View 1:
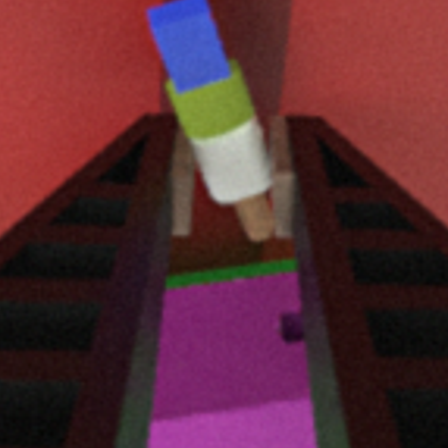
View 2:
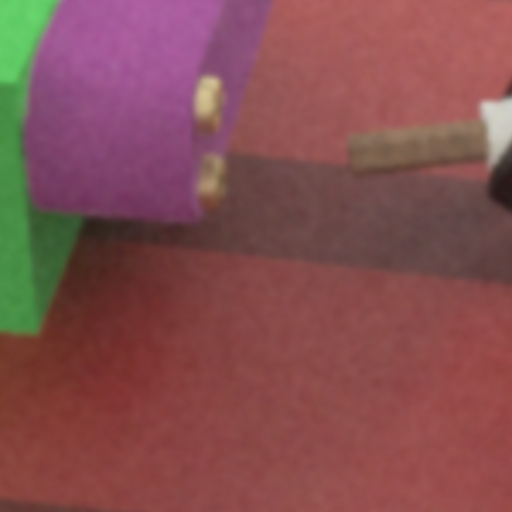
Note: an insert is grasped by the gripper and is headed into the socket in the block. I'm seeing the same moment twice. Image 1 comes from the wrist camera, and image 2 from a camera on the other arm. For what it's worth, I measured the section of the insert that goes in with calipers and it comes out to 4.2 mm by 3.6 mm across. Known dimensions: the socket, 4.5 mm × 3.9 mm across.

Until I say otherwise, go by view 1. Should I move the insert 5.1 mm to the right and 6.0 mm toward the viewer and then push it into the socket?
Not yet. Tilt the insert's tail end 11.3 deg to the right and 8.6 deg away from the viewer, pivoting on its tip. Roll it 3.3 deg clockwise, as seen from its tail end. Then make that move, and slide it straight in.
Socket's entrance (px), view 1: (292, 326)
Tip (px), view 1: (260, 226)
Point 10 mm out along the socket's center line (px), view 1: (295, 283)
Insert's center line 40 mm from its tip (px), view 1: (195, 56)
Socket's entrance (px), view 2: (218, 103)
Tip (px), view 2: (349, 156)
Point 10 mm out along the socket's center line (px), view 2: (326, 112)
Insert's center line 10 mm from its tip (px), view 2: (453, 144)
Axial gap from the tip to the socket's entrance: 11.8 mm
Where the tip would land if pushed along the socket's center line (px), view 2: (227, 146)
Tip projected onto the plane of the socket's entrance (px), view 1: (257, 277)
